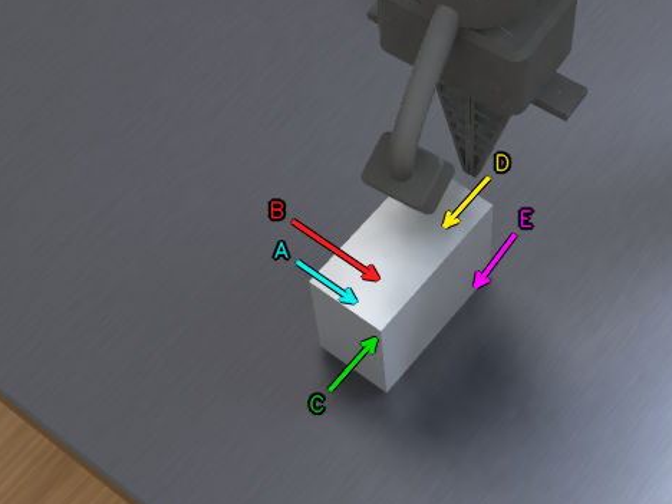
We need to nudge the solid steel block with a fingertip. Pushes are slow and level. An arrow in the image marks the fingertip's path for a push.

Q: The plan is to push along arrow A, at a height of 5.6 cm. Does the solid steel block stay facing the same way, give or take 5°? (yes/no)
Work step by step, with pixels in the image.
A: The push goes from (298, 262) to (354, 301).
In the image, it goes mostly right.
The center of mass is at (404, 277). Projected to the push's height, it's at (403, 262).
The push's line passes below the center of mass.
Pushing right, below the center of mass, turns it counterclockwise.
Answer: no
